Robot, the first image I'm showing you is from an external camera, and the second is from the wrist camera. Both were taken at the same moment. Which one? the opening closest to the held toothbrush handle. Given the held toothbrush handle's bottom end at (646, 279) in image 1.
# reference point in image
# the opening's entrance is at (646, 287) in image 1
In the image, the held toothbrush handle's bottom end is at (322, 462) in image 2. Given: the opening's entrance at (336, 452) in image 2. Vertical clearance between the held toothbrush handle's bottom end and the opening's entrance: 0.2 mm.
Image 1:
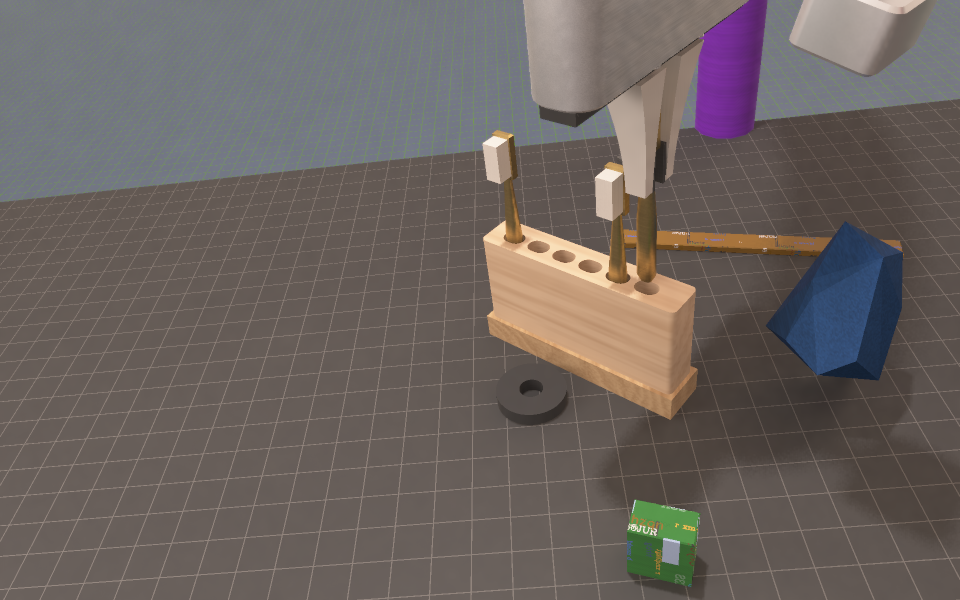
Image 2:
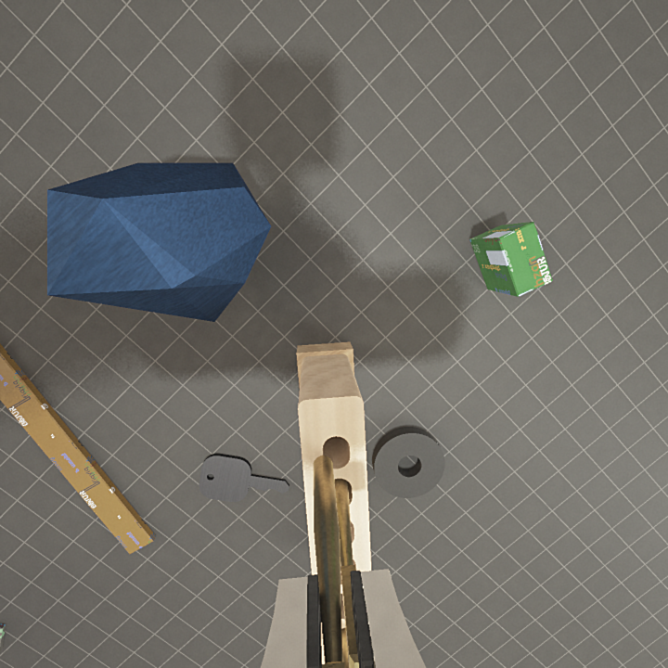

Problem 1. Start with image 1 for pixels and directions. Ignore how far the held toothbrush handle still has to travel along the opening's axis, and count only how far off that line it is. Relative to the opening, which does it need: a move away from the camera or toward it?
toward
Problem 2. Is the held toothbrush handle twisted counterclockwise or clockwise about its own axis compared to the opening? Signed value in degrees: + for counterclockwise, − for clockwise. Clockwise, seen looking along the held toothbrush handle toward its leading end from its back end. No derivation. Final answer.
0
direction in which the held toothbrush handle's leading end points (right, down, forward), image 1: [0.12, 0.77, 0.62]
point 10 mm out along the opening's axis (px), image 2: (338, 467)
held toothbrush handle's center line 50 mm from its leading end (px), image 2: (328, 574)
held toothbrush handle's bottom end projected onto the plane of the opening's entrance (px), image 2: (322, 462)
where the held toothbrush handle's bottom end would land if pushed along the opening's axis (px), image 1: (646, 279)
